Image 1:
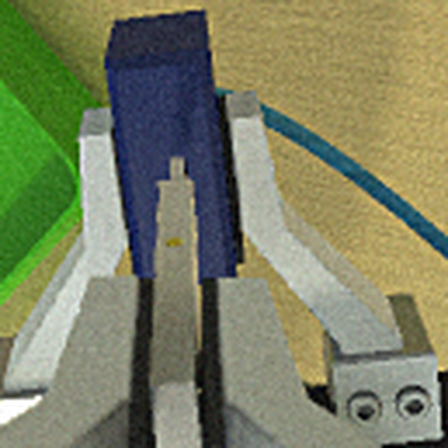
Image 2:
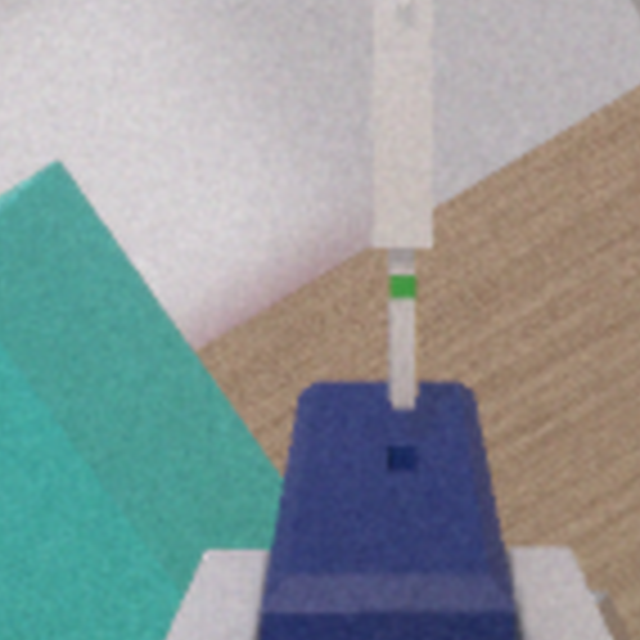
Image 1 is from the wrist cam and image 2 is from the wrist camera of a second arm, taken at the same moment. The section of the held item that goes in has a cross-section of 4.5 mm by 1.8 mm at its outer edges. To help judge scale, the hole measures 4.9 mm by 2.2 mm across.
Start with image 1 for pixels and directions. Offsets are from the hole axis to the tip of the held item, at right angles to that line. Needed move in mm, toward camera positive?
-2.1 mm
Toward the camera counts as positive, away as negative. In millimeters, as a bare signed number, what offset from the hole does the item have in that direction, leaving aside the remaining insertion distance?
2.1
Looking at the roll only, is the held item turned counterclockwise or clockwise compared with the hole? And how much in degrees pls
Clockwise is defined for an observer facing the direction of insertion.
Hard to tell from this view: somewhere between 18 degrees clockwise and 12 degrees counterclockwise. I'd look again from closer, or from another side.
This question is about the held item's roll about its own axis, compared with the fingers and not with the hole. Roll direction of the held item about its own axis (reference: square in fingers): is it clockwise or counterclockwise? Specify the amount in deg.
Hard to tell from this view: somewhere between 9 degrees clockwise and 21 degrees counterclockwise. I'd look again from closer, or from another side.
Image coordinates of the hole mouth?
(179, 173)
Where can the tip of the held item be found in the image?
(178, 170)
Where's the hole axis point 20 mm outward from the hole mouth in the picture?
(178, 237)
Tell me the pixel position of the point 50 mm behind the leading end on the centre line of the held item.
(176, 378)
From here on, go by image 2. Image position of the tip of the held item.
(403, 398)
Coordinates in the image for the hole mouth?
(402, 458)
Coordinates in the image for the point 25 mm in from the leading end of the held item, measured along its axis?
(403, 69)
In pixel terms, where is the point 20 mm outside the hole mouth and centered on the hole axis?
(401, 195)
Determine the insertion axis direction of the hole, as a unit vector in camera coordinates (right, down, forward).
[0.01, 0.99, 0.15]
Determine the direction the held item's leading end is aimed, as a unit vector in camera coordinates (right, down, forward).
[0.00, 0.99, 0.13]
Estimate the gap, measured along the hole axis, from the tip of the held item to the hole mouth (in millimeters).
3.9 mm
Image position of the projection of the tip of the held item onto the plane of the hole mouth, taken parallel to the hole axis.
(403, 447)
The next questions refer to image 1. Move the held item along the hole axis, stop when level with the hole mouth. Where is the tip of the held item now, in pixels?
(178, 160)
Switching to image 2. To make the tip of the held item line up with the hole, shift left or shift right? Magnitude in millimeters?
left, 0.1 mm
